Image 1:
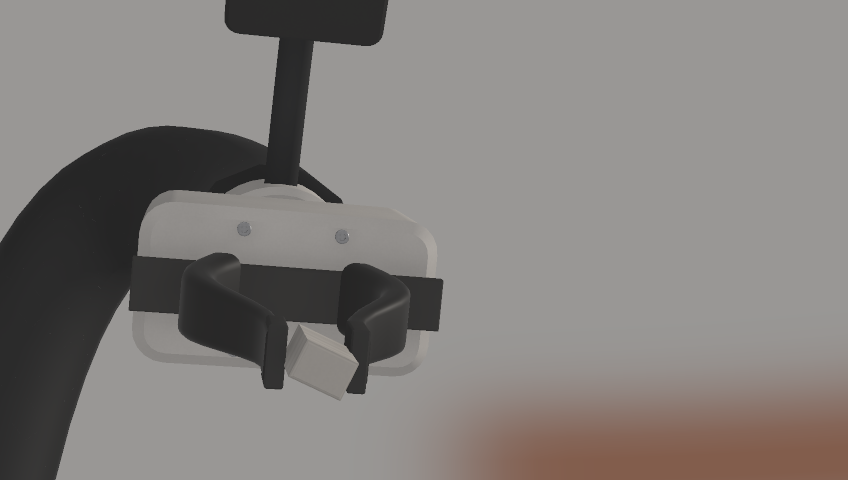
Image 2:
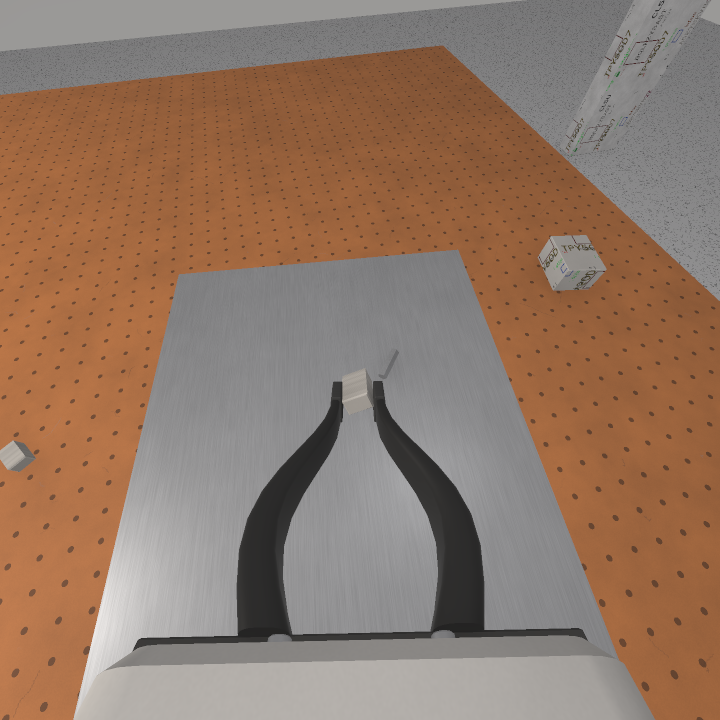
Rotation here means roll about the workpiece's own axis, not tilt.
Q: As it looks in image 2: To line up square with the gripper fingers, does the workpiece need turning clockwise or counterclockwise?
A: clockwise
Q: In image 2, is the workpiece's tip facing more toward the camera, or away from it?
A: away
